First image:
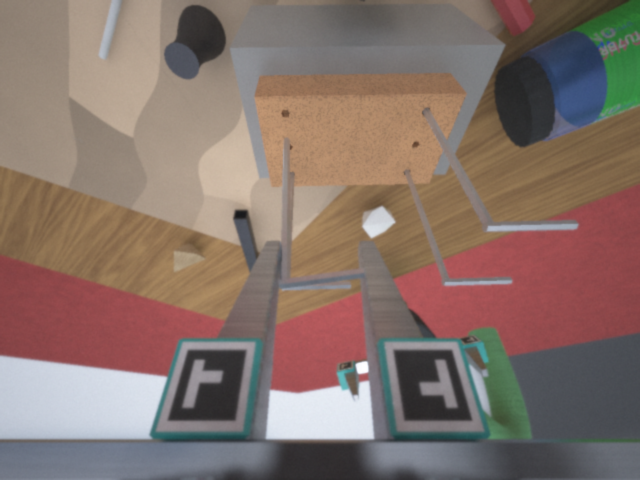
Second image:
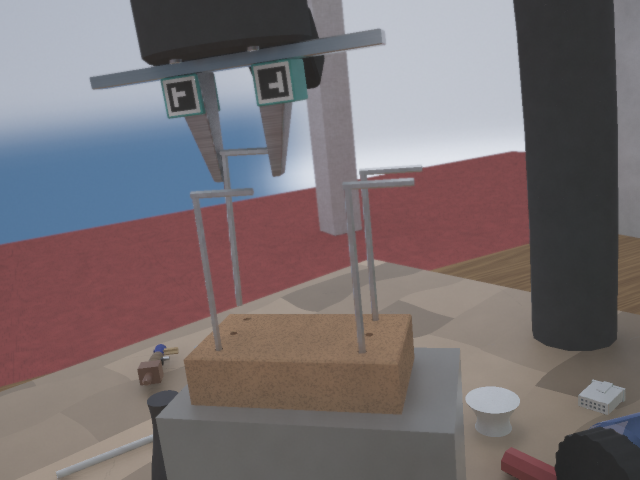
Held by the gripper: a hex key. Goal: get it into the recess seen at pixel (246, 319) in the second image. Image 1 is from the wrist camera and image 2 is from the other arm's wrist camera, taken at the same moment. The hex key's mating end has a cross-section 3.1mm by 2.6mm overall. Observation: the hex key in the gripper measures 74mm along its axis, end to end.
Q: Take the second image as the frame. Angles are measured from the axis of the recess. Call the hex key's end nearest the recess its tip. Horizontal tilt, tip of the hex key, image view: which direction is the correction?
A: Right
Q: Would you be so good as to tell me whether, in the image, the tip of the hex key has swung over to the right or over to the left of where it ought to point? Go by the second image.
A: It has swung 2° over to the left.
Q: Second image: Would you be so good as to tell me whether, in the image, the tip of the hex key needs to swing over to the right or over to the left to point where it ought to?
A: It needs to swing 2° over to the right.
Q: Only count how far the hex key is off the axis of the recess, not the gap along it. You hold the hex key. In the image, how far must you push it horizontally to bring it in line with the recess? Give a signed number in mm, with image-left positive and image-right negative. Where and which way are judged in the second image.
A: -2.5 mm
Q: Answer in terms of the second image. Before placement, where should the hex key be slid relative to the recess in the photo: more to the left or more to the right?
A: It should be slid more to the right.
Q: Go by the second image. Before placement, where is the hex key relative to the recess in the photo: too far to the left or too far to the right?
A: It's too far to the left.
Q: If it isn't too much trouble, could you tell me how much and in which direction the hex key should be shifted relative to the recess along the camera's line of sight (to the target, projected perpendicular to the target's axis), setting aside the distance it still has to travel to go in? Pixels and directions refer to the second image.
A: 6.4 mm away from the camera
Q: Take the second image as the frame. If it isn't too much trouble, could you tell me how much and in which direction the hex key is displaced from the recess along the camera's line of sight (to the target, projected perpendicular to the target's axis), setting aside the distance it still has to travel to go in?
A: 6.4 mm toward the camera
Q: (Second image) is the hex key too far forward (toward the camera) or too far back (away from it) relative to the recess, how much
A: too far forward, 6.4 mm
